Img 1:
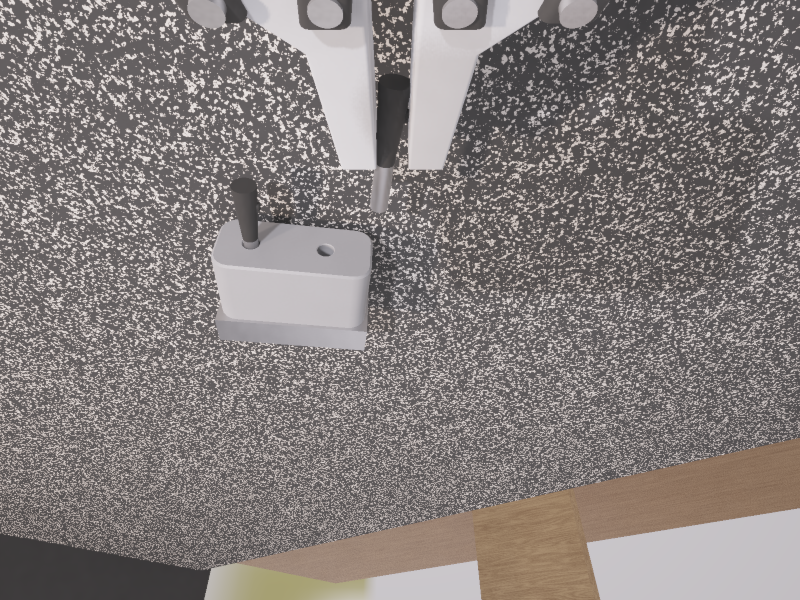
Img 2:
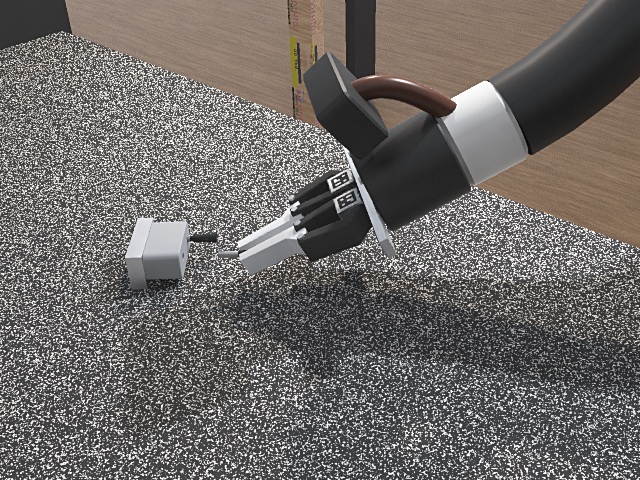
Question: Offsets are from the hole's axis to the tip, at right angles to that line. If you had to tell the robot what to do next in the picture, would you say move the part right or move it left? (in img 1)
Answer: I'd say move it left.

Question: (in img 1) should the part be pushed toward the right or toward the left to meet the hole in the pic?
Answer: toward the left

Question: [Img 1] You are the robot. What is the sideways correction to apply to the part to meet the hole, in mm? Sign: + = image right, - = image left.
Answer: -13.3 mm

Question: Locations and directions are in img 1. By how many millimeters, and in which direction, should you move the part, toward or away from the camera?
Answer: 10.1 mm away from the camera

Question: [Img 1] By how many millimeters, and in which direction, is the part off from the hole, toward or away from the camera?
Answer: 10.1 mm toward the camera
